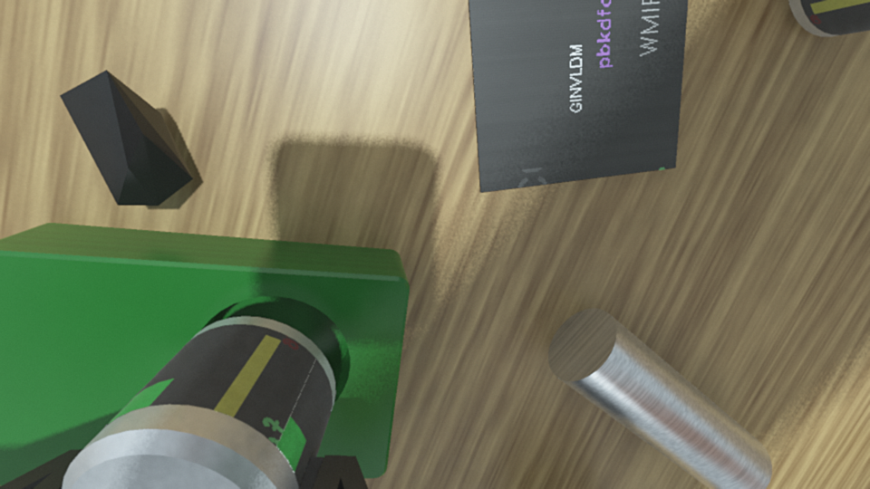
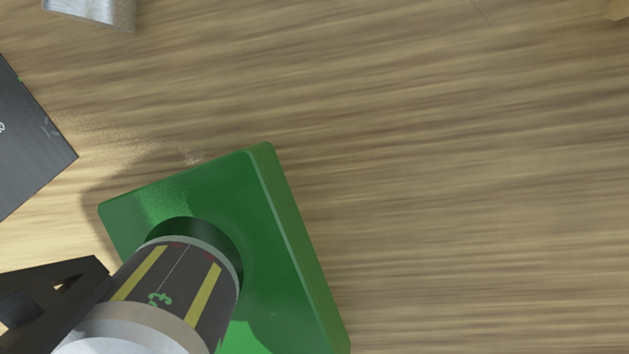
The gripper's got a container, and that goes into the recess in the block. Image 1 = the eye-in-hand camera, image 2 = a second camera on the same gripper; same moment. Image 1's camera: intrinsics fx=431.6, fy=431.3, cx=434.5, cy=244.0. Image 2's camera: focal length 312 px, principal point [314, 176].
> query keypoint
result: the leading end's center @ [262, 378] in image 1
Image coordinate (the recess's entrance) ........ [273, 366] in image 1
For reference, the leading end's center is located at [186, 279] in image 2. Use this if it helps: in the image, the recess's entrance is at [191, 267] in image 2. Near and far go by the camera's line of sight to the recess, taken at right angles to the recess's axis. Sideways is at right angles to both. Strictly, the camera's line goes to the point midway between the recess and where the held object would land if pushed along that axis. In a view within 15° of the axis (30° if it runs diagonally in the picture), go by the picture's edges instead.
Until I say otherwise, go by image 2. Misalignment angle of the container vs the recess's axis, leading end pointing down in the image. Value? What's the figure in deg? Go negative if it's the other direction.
-11
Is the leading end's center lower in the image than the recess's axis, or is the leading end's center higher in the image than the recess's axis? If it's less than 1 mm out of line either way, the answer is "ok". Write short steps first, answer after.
Leading end at [186, 279], recess at [191, 267]
Gap along the axis ≈ 4.0 mm
Pushed straight in, it lands at [193, 271]
Its miss has a component of 4.6 px down in the image
Scale that way ≈ 3.43 px/mm
Offset = 4.6 / 3.43 = 1.3 mm
=> Lower
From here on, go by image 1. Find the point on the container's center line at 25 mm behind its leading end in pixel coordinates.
[196, 485]
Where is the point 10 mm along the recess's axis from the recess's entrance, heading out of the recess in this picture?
[263, 395]
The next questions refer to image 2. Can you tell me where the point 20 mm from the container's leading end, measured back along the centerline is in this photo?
[150, 338]
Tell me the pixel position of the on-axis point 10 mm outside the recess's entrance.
[171, 286]
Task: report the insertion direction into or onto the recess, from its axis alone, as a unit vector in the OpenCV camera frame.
[0.14, -0.21, 0.97]
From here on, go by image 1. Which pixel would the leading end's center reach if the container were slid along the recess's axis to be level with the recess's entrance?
[266, 367]
